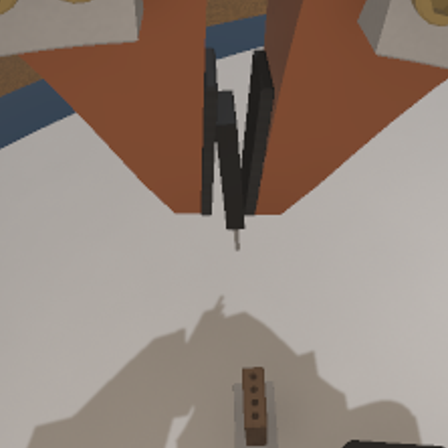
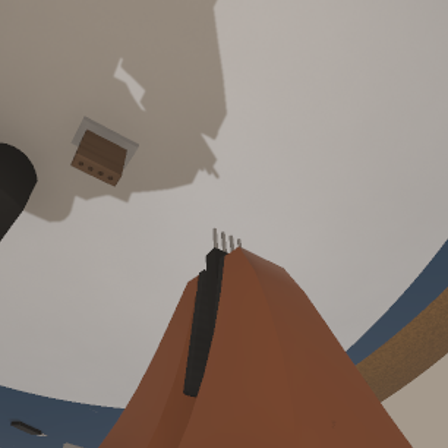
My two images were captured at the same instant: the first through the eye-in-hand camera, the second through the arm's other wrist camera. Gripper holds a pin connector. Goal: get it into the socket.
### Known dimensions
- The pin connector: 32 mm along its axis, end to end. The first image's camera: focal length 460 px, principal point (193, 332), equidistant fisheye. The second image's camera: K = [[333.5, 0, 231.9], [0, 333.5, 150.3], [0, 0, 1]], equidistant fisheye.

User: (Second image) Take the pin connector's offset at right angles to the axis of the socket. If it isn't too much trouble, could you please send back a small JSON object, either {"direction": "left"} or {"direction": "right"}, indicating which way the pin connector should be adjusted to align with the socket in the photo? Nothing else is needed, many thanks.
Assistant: {"direction": "left"}
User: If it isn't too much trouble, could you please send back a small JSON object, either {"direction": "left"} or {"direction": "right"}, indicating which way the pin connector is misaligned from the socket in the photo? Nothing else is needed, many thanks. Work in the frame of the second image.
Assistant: {"direction": "right"}
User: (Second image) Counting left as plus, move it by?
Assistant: 32 mm
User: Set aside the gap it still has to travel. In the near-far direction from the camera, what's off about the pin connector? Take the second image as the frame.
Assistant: It's too far from the camera.
